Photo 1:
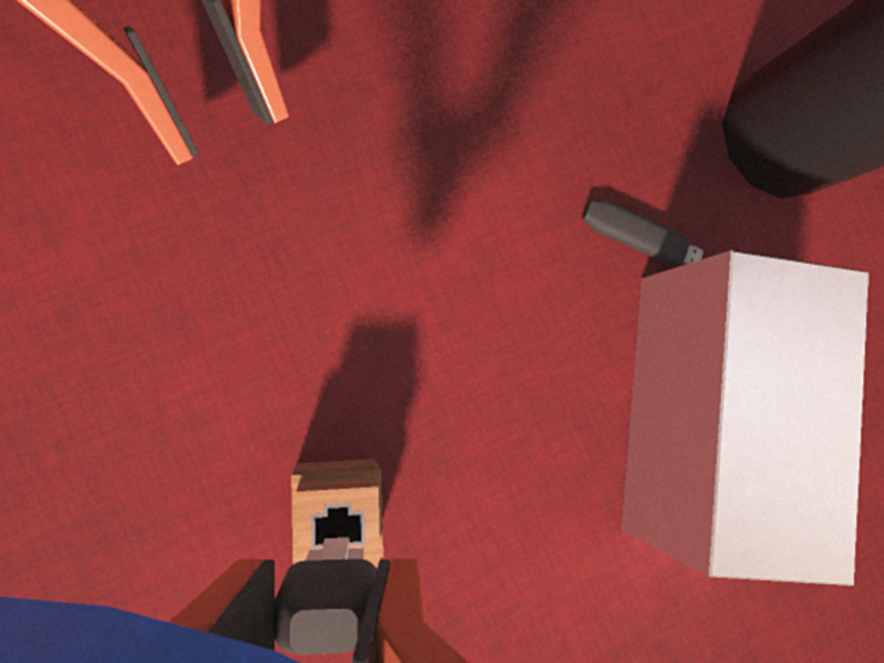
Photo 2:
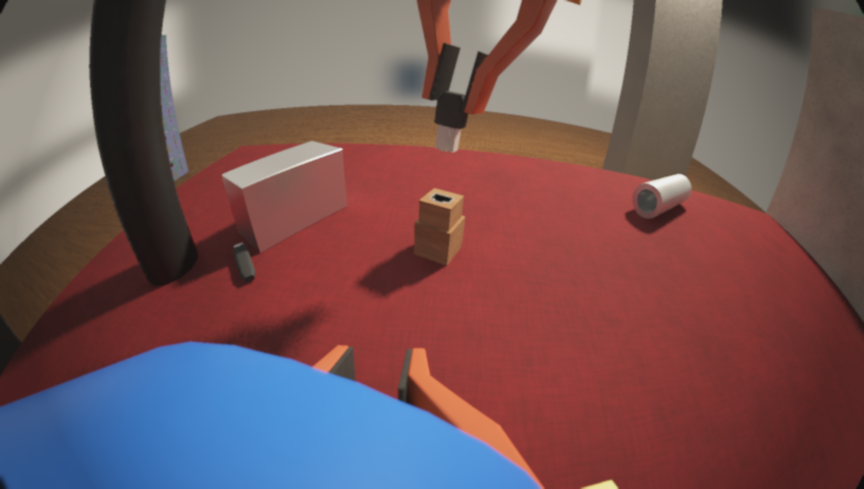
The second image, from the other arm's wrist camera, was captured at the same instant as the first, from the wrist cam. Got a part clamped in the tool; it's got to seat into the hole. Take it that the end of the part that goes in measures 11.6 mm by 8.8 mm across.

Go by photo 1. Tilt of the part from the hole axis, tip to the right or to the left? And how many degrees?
Right, 4°

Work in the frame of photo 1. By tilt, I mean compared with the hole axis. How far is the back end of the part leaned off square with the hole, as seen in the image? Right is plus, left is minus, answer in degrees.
-4°

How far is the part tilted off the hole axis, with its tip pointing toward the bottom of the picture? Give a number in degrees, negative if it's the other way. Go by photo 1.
-1

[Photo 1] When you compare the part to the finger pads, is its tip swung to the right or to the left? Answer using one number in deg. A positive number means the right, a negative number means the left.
-6

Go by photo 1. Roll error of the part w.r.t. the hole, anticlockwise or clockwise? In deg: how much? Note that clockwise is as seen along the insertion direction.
Clockwise, 2°

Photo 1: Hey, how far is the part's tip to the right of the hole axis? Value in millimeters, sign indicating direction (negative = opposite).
-1
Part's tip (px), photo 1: [336, 564]
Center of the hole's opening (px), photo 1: [338, 529]
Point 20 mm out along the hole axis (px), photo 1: [339, 549]
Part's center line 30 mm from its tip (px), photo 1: [325, 621]
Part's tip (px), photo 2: [446, 149]
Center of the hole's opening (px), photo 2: [442, 198]
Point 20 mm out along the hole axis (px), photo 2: [444, 168]
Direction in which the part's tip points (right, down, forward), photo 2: [-0.12, 0.80, 0.59]
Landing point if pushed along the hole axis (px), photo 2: [442, 198]
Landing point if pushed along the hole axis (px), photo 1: [335, 528]
